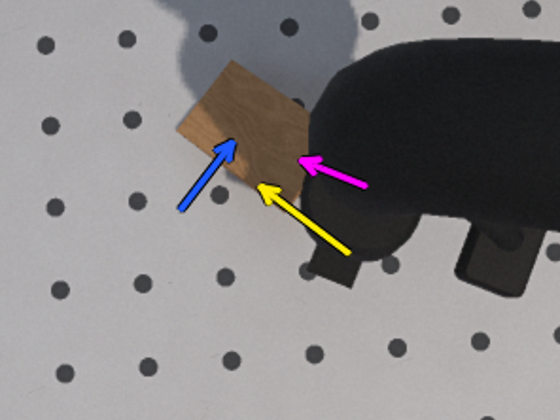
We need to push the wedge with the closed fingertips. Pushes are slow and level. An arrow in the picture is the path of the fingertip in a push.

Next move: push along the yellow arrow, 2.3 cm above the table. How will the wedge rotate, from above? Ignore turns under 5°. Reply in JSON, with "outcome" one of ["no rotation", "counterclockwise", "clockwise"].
{"outcome": "clockwise"}
